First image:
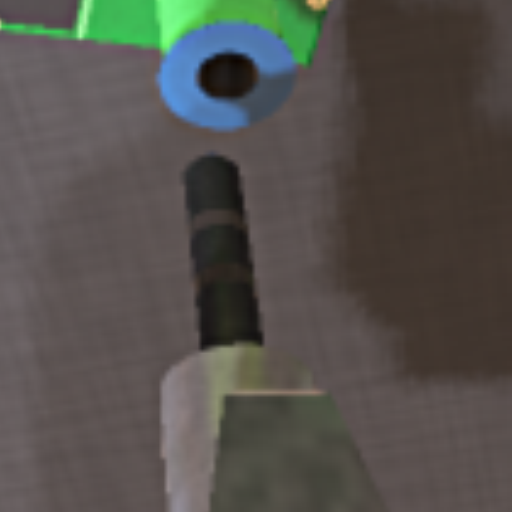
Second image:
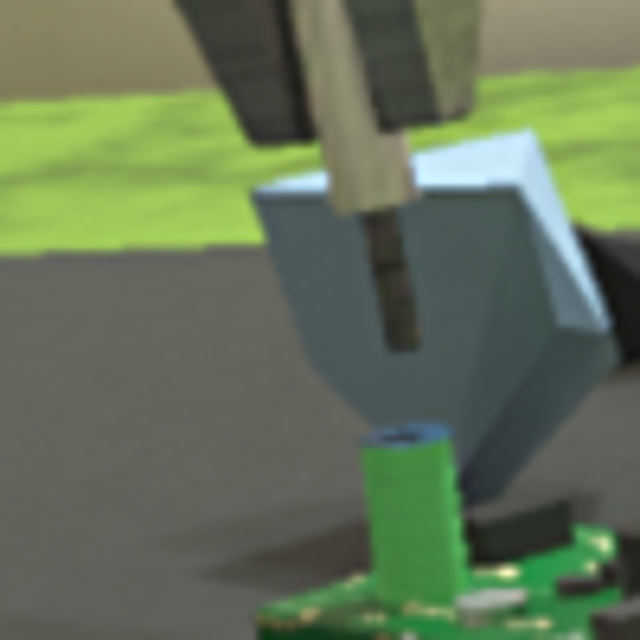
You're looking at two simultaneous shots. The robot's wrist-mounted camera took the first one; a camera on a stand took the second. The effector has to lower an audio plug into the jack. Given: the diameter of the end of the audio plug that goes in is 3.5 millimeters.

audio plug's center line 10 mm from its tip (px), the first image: x=228, y=320
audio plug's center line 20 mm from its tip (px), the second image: x=363, y=142
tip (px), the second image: x=406, y=351
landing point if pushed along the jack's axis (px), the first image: x=198, y=77
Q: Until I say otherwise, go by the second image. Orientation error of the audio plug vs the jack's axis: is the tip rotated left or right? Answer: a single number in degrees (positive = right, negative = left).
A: 4
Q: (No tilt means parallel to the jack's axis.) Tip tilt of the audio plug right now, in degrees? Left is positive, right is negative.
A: -4°
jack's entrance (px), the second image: x=403, y=437
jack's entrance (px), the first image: x=227, y=75
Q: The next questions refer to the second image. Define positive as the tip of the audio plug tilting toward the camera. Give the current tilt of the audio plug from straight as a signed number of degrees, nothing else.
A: 4
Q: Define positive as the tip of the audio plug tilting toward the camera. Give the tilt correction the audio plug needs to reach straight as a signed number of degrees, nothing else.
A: -4
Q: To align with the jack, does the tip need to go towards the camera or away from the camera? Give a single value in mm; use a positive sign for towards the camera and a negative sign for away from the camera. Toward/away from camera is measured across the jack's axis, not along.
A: 1.5
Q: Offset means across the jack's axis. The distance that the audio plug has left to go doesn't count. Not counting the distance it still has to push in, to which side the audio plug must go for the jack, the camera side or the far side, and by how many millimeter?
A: To the camera side, 1.5 mm.
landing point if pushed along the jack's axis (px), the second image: x=417, y=432
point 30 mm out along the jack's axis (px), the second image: x=364, y=121
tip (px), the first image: x=210, y=167
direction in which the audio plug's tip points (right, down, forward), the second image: [0.20, 0.98, 0.02]
